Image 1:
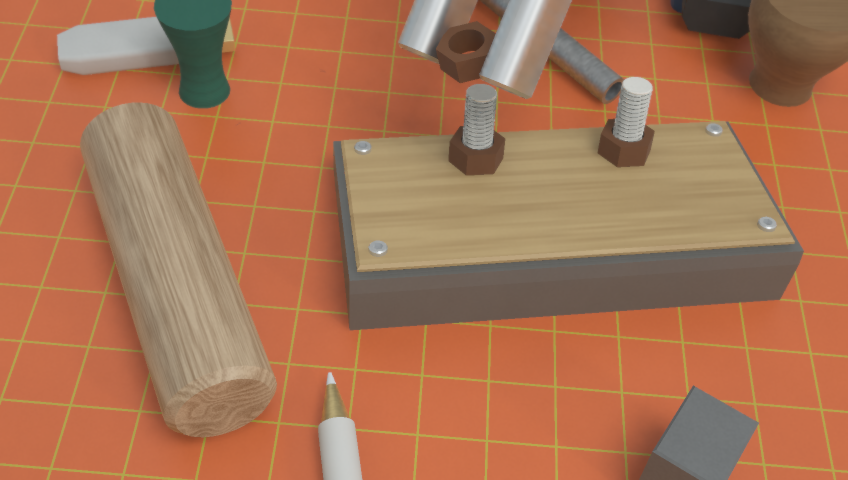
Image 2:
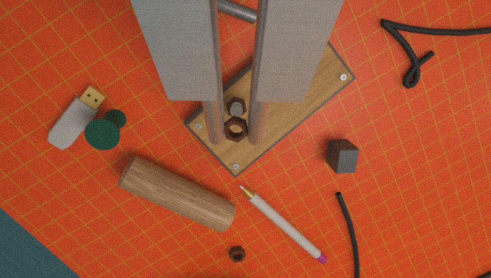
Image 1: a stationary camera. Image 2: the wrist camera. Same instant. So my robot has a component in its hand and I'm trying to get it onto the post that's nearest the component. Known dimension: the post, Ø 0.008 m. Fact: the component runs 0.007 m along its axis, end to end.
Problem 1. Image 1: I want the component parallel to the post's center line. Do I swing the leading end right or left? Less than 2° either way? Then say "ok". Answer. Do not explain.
Left
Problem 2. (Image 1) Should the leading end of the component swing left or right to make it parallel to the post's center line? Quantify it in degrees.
Left, 12°
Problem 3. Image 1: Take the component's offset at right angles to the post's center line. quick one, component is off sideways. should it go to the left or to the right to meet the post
to the right
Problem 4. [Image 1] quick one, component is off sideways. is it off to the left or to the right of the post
to the left
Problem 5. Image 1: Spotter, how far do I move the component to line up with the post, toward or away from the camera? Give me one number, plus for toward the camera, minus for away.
-6.0 mm
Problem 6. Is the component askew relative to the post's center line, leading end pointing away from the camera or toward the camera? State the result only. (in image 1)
Away
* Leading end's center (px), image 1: (470, 63)
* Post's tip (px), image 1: (481, 91)
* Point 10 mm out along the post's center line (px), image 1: (484, 57)
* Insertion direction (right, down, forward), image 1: [-0.04, 0.75, 0.66]
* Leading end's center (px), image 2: (236, 126)
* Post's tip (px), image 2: (236, 111)
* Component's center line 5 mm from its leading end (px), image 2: (235, 130)
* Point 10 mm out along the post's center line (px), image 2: (236, 114)
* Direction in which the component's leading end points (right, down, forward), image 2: [0.07, -0.48, 0.87]
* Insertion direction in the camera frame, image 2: [-0.03, -0.25, 0.97]
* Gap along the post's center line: 1.19 cm
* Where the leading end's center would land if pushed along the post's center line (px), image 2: (236, 122)
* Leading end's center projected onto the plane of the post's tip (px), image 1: (467, 104)
